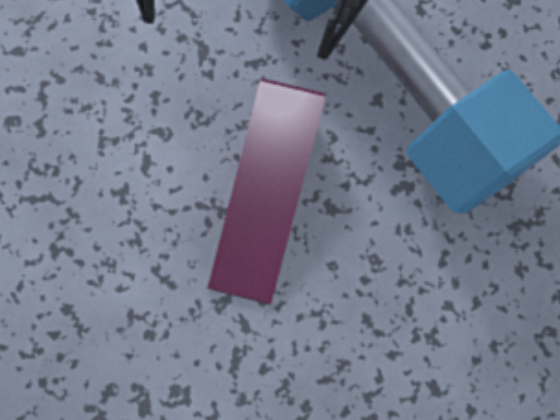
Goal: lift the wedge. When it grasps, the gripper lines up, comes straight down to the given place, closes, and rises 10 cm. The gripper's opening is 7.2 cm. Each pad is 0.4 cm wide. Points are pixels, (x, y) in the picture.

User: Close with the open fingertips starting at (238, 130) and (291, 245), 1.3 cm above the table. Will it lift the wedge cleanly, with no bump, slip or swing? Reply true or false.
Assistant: false
